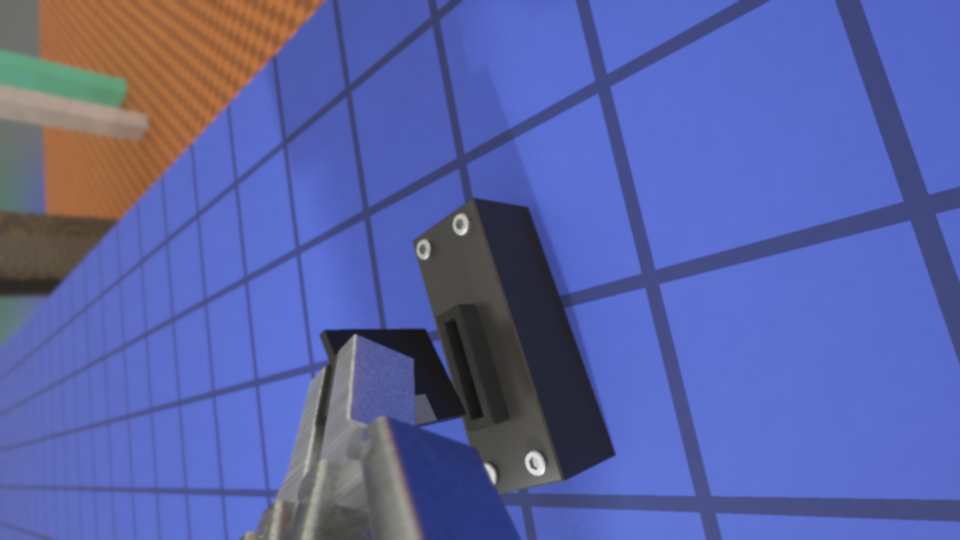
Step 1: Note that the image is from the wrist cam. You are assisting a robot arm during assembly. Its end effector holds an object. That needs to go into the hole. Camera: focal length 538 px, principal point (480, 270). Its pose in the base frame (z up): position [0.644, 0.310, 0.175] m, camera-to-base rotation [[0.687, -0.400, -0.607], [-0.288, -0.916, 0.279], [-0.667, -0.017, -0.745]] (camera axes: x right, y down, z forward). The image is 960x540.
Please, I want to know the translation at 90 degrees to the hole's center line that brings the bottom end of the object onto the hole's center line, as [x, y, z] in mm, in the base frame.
[0.3, 0.1, 0.0]
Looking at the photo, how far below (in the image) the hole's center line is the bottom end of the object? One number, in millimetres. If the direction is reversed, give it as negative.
0.1
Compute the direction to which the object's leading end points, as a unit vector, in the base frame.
[-0.13, -0.02, -0.99]
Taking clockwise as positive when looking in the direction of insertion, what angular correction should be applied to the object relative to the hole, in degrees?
14°
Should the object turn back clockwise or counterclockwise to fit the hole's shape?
clockwise
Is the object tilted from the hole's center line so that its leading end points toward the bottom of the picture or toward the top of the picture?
Down
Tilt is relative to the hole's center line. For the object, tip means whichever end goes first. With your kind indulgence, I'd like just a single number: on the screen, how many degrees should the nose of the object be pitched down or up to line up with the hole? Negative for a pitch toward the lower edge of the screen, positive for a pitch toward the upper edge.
+2°
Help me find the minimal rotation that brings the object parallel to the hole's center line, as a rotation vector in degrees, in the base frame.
[1, -7, 0]
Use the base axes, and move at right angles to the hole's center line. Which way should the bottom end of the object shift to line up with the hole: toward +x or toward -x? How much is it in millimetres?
0.3 mm +x
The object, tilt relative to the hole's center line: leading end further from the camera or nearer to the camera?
Further
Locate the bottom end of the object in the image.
(443, 371)
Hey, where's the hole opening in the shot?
(462, 367)
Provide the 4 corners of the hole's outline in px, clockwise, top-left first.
(443, 322), (454, 317), (483, 416), (471, 420)
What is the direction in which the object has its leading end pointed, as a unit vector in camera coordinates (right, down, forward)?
[0.58, 0.08, 0.81]
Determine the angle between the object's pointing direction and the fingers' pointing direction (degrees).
59
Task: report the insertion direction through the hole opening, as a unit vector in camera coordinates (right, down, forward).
[0.67, 0.02, 0.74]
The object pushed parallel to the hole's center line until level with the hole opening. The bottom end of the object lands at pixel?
(462, 368)
